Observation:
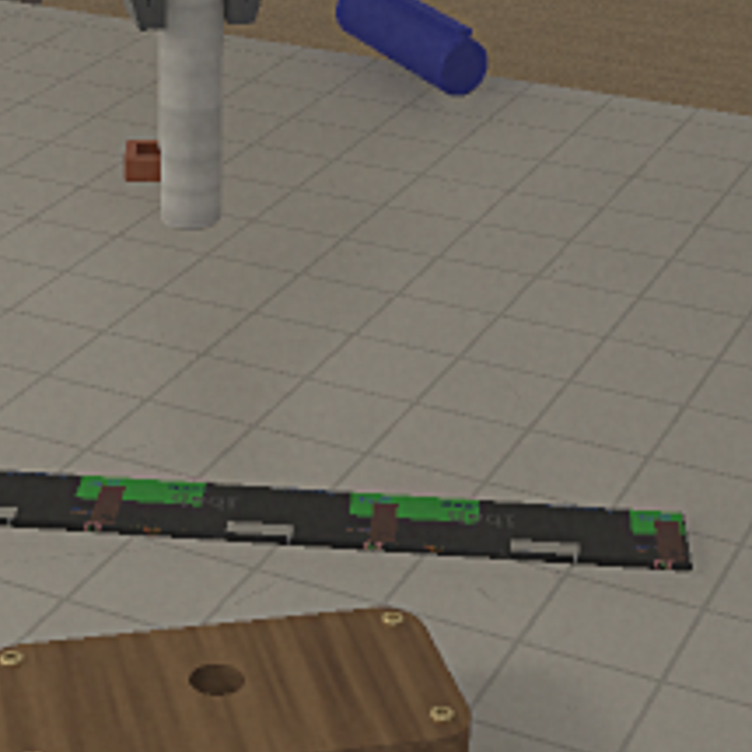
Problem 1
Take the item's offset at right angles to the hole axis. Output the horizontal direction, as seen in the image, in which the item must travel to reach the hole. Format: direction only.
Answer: right
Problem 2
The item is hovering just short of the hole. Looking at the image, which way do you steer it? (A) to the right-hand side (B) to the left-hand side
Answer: A
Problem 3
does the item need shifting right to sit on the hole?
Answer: yes
